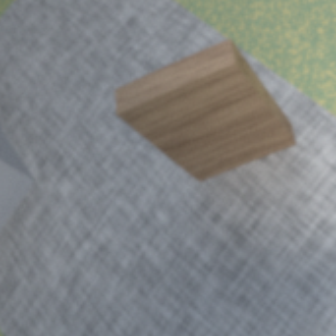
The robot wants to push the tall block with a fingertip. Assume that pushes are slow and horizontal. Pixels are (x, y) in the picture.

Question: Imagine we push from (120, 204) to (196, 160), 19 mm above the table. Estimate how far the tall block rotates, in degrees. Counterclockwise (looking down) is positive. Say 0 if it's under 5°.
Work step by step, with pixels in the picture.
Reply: In the picture, it goes mostly right.
The center of mass is at (212, 118). Projected to the push's height, it's at (232, 140).
The push's line passes through the center of mass.
Pushing right, through the center of mass, slides it with almost no turn.
Answer: 0
